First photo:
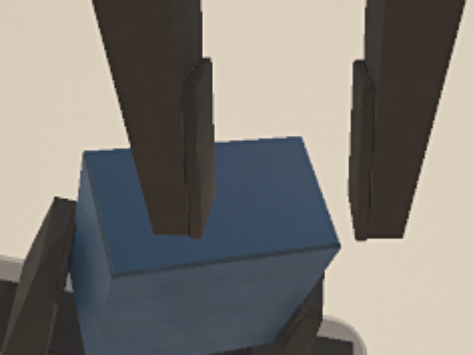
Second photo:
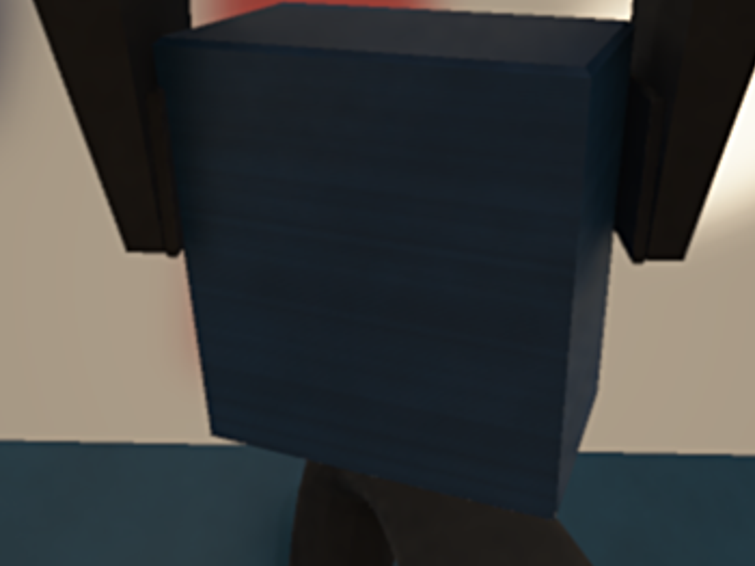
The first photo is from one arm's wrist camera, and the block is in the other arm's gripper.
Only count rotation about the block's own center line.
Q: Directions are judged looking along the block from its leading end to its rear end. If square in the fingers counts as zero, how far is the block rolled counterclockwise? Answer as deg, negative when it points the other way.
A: 20
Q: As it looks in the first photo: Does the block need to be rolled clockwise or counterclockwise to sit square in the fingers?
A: Clockwise
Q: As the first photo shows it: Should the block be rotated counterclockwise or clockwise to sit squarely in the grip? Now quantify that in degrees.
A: Clockwise, 20 degrees
